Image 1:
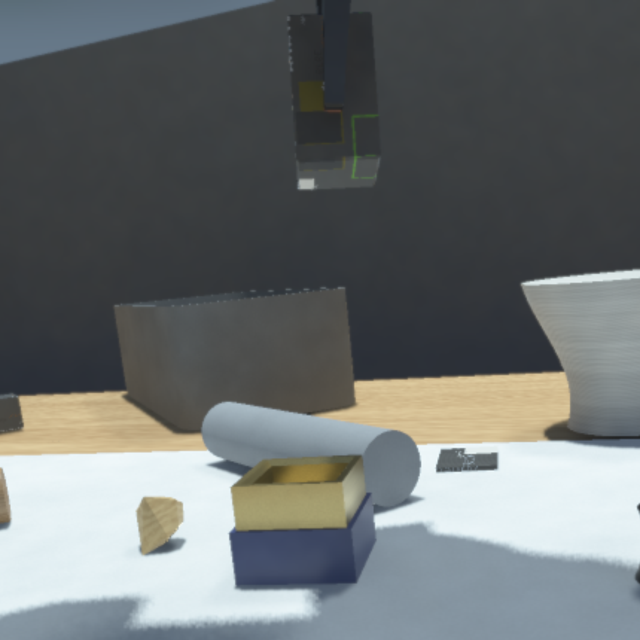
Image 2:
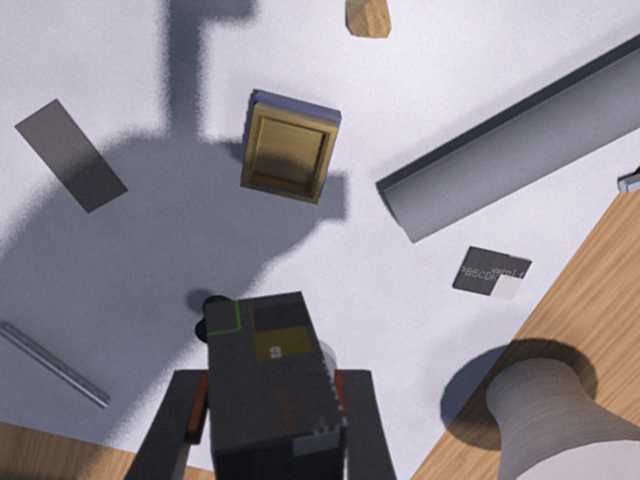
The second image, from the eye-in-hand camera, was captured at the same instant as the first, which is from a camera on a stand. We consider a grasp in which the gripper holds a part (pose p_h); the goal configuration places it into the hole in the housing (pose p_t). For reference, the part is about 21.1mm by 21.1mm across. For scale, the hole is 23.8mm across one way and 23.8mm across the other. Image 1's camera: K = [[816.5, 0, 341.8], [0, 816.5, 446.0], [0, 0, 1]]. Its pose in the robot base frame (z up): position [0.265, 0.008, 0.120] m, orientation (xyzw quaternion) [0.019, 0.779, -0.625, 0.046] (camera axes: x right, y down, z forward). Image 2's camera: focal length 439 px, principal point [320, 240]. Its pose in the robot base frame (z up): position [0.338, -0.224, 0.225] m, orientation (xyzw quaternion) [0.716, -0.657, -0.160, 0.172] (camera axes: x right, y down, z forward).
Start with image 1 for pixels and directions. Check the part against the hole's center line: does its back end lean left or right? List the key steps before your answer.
Tip at [337, 175]
10 mm back along its center line: [335, 137]
If it were straight, that would be at [333, 134]
The difference has a component of 1.5 px right
At about 3.86 px/mm, that's 1.5 / 3.86 = 0.4 mm
Its back end leans asin(0.4 / 10) = 2° that way, so its tip points left
Answer: right

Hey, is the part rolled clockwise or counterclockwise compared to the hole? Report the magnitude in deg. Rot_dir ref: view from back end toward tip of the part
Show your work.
Across its tip, its midline runs from [299, 177] to [375, 173]
Matched to the hole, that would run from [301, 180] to [374, 169]
So it's rolled about 14° counterclockwise
Answer: counterclockwise, 14 degrees

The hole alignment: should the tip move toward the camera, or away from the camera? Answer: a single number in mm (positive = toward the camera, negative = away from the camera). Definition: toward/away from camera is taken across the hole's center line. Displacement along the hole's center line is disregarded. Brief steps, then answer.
Image 1: tip at [337, 175], hole at [299, 469]
Image 2: tip at [257, 331], hole at [287, 158]
Let g be the gap along the axis, d the offset away from image 1's camera, and s the offset to the right in image 1
s ≈ 18.3 mm
In image 1 it looks 75.1 mm out along the axis: 0.97 g + 0.24 d - 0.01 s = 75.1
In image 2 it looks 2.5 mm across the axis (right is positive): 0.97 d + 0.24 s = 2.5
Solving: g = 78.1 mm, d = -2.0 mm
Answer: -2.0

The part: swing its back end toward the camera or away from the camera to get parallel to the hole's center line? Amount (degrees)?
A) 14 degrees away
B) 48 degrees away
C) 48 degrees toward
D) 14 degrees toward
D
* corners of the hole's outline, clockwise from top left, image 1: [246, 483], [270, 461], [348, 457], [331, 479]
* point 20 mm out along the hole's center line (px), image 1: [291, 400]
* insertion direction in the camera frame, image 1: [0.10, 0.97, 0.21]
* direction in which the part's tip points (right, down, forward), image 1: [0.06, 1.00, -0.03]
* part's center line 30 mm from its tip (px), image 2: [277, 443]
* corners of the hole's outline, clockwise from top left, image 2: [262, 119], [326, 135], [310, 194], [250, 180]
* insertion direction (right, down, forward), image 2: [0.00, -0.46, 0.89]
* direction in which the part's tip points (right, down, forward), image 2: [-0.24, -0.48, 0.84]
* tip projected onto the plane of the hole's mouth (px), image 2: [283, 203]
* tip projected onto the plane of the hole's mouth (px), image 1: [364, 464]
